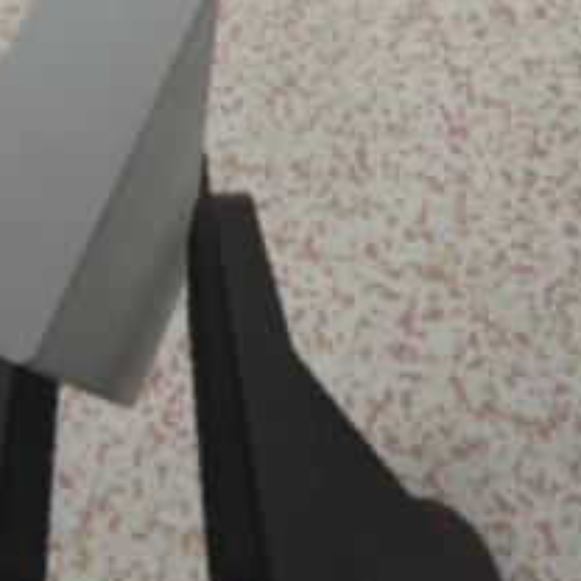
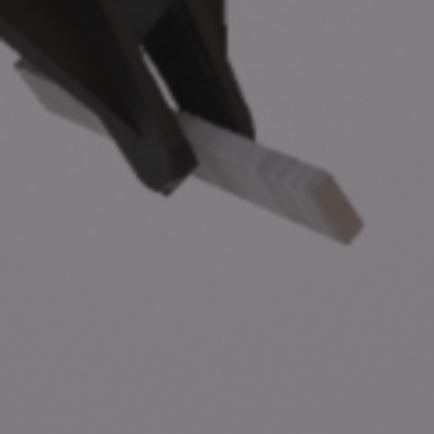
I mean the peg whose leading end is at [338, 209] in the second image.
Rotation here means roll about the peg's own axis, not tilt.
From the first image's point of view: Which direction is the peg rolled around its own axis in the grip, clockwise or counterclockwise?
Clockwise

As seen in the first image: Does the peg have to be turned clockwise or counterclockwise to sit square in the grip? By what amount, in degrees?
28 deg counterclockwise

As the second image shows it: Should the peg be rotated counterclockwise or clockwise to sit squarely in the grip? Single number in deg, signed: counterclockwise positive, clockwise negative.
-28
